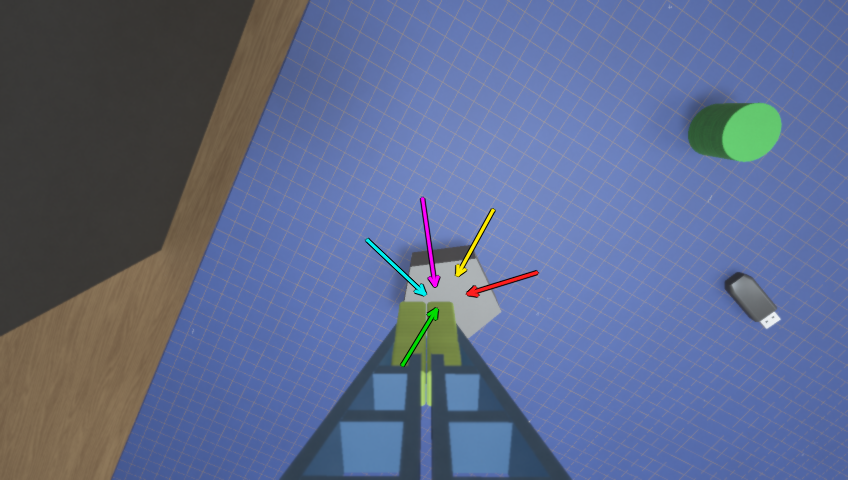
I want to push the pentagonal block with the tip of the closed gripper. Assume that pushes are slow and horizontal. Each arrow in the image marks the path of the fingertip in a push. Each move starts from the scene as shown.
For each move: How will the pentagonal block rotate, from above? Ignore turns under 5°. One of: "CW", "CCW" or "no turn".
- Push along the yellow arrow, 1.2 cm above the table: no turn
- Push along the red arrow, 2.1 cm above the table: no turn
